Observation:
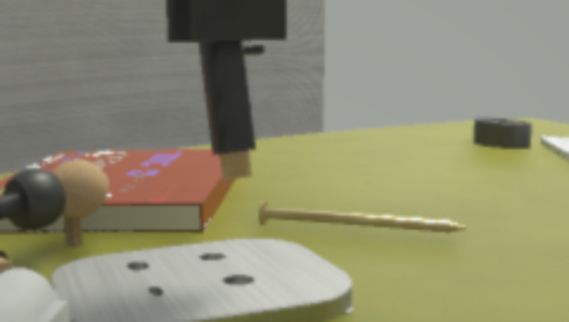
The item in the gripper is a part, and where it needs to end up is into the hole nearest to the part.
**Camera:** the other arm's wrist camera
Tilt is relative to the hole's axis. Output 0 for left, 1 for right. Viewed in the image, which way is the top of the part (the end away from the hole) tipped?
0

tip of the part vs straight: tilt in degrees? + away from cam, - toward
-9°

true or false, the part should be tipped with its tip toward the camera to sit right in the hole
false
